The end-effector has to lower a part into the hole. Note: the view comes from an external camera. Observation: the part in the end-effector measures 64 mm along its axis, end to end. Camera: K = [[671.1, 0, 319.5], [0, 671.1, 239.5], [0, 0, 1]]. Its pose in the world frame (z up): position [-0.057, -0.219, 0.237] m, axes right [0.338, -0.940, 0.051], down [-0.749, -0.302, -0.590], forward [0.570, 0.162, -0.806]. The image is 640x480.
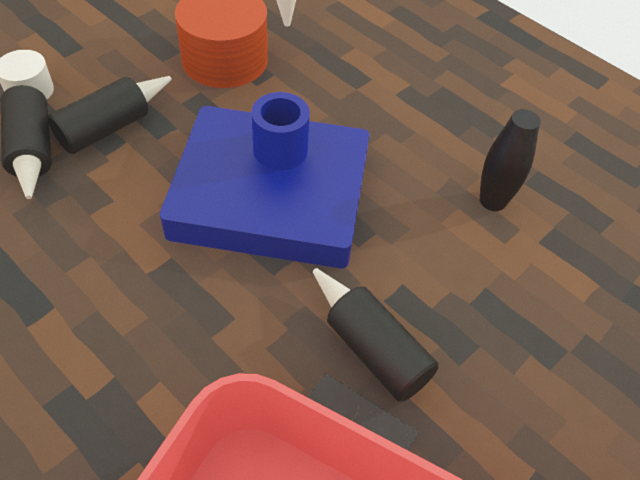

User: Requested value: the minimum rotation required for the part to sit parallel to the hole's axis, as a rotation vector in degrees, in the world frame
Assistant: [3, -1, 0]
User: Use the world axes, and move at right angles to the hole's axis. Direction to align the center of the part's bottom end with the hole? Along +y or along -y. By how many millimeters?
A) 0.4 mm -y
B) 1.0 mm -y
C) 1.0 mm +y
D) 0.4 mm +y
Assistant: C
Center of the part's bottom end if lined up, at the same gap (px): (281, 29)
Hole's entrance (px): (280, 111)
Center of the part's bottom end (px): (287, 24)
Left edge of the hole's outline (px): (260, 111)
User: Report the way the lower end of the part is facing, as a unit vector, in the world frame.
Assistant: [-0.02, -0.05, -1.00]
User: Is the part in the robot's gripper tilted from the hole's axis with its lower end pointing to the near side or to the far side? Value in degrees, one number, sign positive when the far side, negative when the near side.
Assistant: -2
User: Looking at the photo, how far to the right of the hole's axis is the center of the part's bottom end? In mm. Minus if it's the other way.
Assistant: 2.3
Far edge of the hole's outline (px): (280, 98)
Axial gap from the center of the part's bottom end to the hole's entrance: 42.6 mm
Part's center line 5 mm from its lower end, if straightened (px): (287, 13)
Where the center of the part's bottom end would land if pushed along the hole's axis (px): (286, 106)
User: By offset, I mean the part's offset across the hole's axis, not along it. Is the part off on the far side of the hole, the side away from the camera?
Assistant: Yes
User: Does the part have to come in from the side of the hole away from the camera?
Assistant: Yes
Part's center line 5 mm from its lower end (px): (286, 13)
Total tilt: 3°
